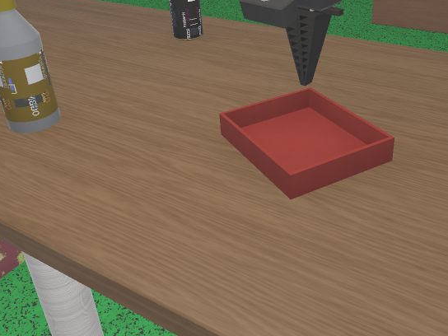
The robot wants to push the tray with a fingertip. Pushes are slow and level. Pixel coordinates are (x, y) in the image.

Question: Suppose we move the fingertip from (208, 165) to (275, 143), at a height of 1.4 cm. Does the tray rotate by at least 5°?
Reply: No
